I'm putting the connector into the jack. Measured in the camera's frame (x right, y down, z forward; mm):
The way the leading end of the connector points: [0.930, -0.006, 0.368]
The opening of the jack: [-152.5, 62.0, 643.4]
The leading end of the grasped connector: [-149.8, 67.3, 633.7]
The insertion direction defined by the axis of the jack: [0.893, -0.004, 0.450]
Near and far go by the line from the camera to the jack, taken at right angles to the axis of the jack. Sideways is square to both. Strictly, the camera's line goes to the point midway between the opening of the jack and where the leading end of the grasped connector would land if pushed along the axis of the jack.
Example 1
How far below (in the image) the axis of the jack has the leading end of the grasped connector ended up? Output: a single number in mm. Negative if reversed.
6

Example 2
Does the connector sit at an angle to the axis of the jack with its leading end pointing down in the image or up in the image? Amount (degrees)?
0°

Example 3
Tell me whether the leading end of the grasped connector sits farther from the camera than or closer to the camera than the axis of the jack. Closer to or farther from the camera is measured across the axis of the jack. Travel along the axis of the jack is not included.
Closer

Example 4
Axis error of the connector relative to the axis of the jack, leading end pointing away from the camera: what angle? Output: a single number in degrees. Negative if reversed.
-5
